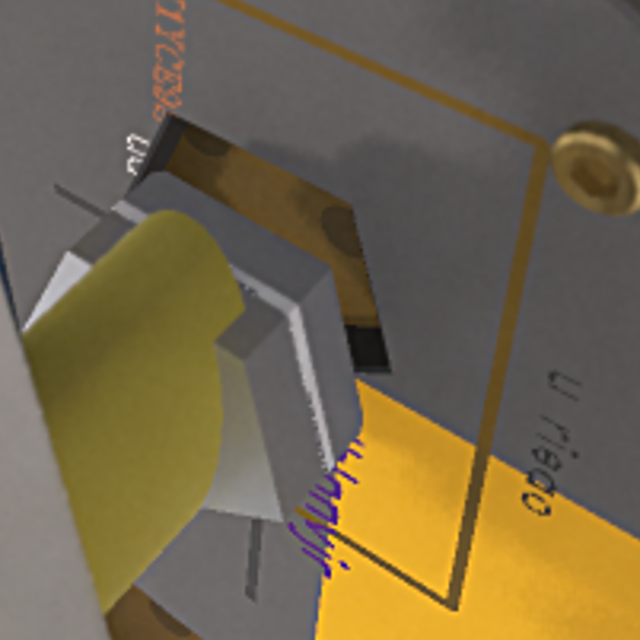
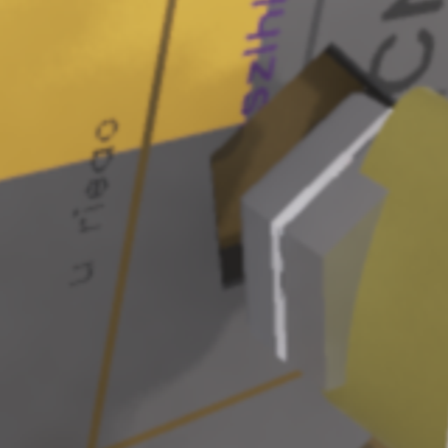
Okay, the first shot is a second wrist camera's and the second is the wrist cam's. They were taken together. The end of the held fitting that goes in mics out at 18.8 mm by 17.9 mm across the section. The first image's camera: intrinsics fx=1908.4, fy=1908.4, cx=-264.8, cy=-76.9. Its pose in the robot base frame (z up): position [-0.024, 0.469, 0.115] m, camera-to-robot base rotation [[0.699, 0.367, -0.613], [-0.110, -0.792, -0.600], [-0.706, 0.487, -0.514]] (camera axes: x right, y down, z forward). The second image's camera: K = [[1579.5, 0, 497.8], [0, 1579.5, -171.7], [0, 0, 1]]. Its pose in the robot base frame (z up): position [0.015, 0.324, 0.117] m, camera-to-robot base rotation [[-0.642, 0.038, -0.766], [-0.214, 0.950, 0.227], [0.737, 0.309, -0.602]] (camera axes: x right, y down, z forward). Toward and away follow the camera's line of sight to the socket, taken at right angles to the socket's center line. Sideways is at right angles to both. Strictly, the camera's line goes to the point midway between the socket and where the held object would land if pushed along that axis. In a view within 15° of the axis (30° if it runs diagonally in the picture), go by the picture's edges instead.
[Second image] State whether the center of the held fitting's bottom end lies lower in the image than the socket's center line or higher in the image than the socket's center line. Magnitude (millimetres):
1.8 mm lower
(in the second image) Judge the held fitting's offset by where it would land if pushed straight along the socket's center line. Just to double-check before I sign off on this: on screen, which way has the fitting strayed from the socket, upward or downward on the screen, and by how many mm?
Downward, 1.8 mm
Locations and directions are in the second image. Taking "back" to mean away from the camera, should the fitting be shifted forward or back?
back
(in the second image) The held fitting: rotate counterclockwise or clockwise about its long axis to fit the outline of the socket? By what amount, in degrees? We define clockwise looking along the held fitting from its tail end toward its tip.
2° counterclockwise
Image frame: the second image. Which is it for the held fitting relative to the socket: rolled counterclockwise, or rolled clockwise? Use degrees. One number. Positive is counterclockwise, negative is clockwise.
-2
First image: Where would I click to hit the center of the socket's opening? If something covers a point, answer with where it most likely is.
(248,255)
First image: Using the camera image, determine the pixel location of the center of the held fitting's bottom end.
(235,303)
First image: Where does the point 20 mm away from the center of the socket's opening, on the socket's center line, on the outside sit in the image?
(46,461)
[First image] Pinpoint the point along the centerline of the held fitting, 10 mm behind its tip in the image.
(133,407)
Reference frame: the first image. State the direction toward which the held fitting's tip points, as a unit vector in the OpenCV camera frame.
[0.71, -0.49, 0.51]
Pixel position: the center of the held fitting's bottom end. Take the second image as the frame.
(323,211)
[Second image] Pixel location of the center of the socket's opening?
(305,169)
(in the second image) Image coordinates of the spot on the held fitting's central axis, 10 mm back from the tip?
(420,275)
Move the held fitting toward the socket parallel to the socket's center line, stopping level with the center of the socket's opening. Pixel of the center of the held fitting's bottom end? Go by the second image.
(284,185)
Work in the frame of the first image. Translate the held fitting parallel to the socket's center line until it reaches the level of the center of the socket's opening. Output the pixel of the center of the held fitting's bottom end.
(276,260)
